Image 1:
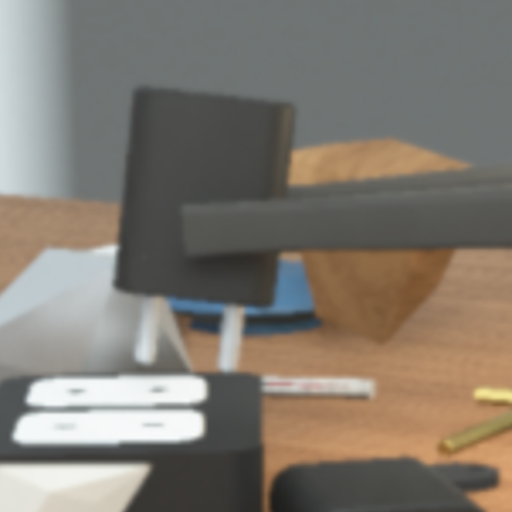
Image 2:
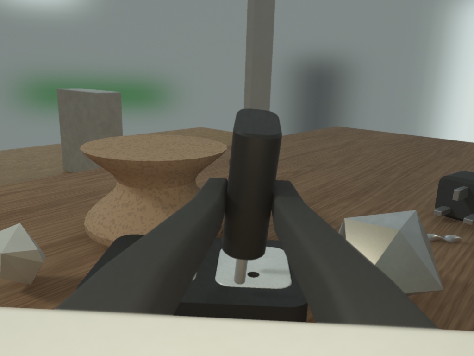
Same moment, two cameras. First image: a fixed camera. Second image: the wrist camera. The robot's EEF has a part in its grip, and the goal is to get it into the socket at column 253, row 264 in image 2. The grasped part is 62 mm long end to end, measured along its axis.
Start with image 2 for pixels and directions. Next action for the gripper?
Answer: Tilt the part's upper end 4° to the left and 7° away from the viewer, pivoting on its lower end. Shift the part 5.5 mm to the right and 16.1 mm away from the viewer. Then push it straight in.
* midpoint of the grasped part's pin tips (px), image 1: (185, 366)
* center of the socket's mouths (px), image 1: (117, 390)
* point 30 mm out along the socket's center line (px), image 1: (113, 261)
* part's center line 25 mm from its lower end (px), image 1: (197, 257)
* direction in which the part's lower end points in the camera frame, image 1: [-0.12, 0.99, 0.10]
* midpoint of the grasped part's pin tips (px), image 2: (240, 267)
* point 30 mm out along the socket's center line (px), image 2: (256, 201)
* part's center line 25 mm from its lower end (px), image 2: (246, 213)
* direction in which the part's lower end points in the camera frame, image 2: [-0.10, 0.92, 0.38]
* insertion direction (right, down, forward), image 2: [-0.03, 0.97, 0.26]
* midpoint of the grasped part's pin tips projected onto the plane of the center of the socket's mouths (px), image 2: (239, 281)
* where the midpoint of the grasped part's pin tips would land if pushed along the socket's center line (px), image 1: (186, 393)
